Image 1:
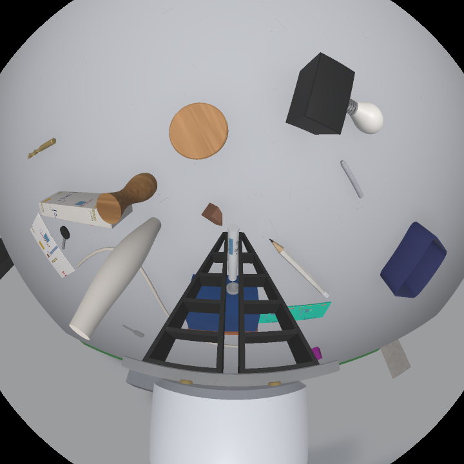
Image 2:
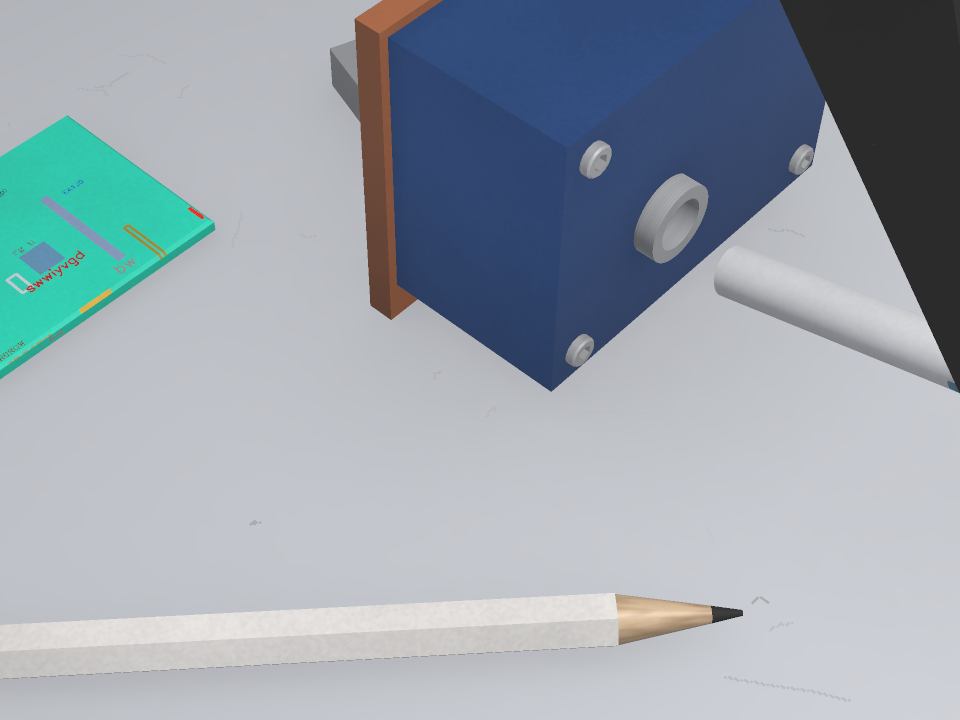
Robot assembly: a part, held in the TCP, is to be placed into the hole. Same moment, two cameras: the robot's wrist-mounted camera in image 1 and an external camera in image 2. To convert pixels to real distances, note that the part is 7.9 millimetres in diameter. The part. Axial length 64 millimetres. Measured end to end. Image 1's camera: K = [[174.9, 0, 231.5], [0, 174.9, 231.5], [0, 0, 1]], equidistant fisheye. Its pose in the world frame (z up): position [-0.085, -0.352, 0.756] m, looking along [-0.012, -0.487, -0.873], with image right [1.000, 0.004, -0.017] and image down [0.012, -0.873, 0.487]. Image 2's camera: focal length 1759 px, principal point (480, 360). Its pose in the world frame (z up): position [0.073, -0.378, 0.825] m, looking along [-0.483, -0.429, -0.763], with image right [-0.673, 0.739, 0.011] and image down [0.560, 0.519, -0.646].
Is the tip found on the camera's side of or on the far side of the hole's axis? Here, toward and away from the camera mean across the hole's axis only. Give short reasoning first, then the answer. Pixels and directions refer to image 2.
Image 2: tip at (730, 270), hole at (680, 224)
Image 1: tip at (232, 277), hole at (233, 287)
Let g be the gap along the axis, d the offset away from image 2's camera, and s the offset downward in image 2
s ≈ 1.9 mm
In image 2 it looks 9.9 mm out along the axis: 0.92 g + 0.38 d = 9.9
In image 1 it looks -0.7 mm across the axis (right is positive): -0.64 d + 0.77 s = -0.7
Solving: g = 9.4 mm, d = 3.4 mm
Final answer: Far side

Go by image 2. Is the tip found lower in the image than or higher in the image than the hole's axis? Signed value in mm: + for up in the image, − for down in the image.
-1.9

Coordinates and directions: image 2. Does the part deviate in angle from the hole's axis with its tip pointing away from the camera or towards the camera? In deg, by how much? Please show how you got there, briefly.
If it were straight, the part would be seen about 70° from end-on
It's seen about 59° from end-on
Its back end leans 70 - 59 = 11° towards the camera, so its tip points away from the camera
Final answer: 11° away

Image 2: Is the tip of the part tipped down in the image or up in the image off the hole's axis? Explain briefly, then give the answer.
Tip at (730, 270)
30 mm back along its center line: (904, 339)
If it were straight, that would be at (900, 376)
The difference has a component of 33.2 px up in the image
At about 7.22 px/mm, that's 33.2 / 7.22 = 4.6 mm
Its back end leans asin(4.6 / 30) = 9° that way, so its tip points down in the image
Final answer: Down
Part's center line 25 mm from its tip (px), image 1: (232, 262)
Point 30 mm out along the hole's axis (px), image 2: (847, 327)
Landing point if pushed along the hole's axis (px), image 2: (681, 240)
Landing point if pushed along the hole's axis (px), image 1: (232, 284)

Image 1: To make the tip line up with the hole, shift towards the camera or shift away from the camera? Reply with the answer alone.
Towards

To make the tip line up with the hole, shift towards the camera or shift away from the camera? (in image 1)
Towards
